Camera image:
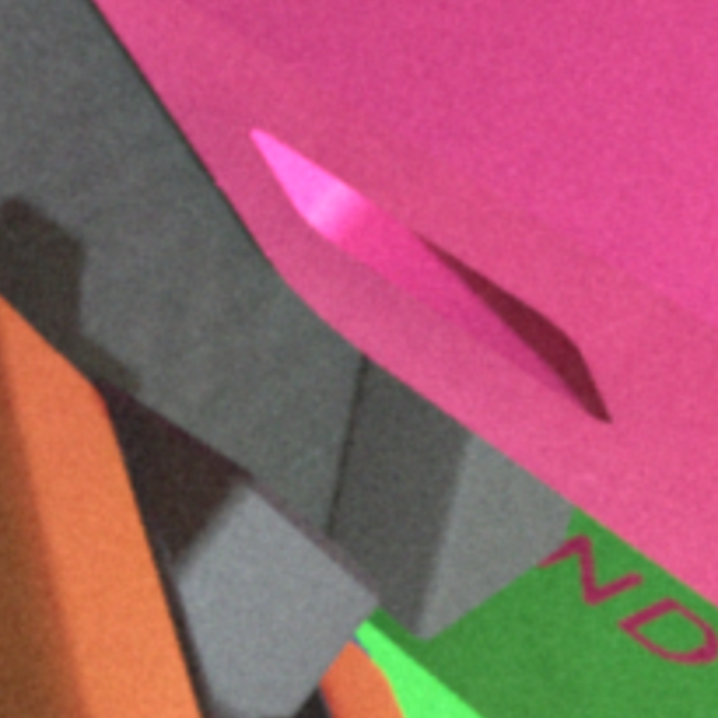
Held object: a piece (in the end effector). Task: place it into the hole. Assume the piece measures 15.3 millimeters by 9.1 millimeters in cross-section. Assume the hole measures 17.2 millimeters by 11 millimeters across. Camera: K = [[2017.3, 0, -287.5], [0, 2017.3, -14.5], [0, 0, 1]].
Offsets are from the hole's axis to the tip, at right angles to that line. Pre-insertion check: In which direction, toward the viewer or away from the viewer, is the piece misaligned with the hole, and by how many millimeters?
Away from the viewer, 2.5 mm
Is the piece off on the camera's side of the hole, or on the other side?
the other side
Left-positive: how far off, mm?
0.7 mm
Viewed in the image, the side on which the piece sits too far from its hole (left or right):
Left
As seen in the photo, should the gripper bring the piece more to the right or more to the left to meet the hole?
It should bring it more to the right.
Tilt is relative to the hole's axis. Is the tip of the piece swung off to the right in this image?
No.
